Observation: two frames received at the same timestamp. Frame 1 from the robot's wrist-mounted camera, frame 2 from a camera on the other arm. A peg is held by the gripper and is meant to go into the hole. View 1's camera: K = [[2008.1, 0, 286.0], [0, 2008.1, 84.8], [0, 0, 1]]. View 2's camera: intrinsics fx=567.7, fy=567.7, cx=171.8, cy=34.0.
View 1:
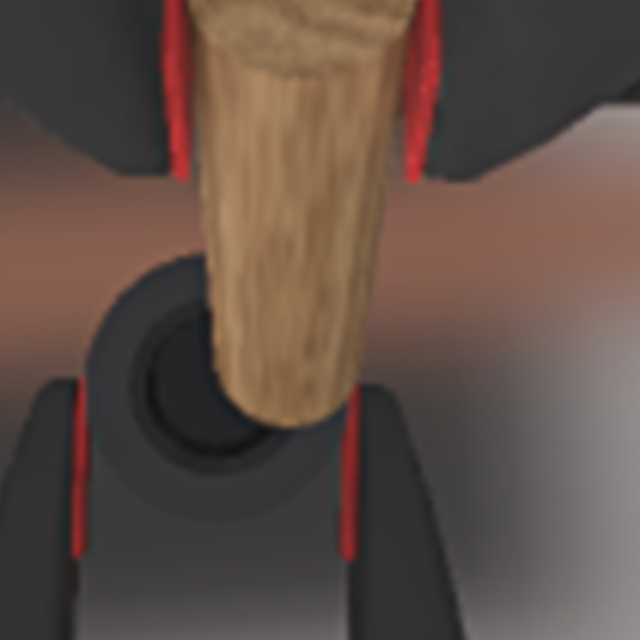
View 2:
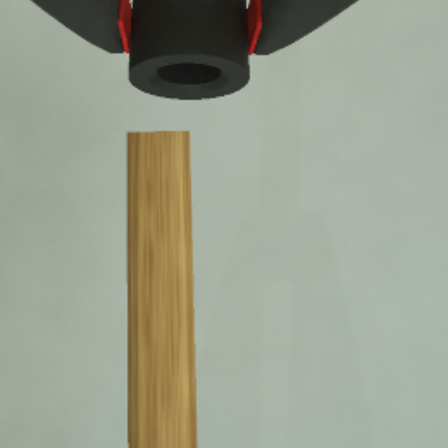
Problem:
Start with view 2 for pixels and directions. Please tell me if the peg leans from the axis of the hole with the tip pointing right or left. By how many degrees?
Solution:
2 degrees left
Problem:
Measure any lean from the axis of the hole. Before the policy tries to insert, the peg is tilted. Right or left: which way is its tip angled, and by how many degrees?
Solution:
Left, 2 degrees
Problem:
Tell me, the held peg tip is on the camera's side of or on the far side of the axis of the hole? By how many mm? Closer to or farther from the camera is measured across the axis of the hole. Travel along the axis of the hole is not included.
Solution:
4.1 mm to the far side
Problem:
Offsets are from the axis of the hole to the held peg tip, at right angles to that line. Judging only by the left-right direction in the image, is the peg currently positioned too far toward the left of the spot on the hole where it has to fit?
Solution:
Yes
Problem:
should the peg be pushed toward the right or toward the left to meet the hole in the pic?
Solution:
toward the right
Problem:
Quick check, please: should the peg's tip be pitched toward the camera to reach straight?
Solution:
No
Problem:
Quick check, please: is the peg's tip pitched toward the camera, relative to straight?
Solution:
Yes
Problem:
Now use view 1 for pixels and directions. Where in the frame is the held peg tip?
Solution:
(289, 354)
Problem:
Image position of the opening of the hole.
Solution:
(218, 385)
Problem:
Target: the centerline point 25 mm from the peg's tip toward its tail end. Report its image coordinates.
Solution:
(291, 285)
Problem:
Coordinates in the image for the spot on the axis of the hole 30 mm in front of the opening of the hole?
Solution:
(219, 390)
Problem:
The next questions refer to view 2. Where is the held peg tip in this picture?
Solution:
(158, 131)
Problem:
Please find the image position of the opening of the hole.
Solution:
(188, 79)
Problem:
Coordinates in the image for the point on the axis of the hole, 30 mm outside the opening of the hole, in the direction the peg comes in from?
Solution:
(188, 193)
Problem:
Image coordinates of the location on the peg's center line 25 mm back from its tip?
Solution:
(159, 230)
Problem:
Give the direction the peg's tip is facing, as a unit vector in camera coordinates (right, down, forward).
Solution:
[-0.02, -0.98, 0.17]
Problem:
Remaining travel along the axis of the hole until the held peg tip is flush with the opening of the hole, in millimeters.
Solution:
13.4 mm
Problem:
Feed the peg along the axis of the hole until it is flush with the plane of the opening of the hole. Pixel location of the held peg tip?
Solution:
(159, 84)
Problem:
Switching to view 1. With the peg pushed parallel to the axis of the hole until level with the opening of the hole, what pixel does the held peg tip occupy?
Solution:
(284, 353)
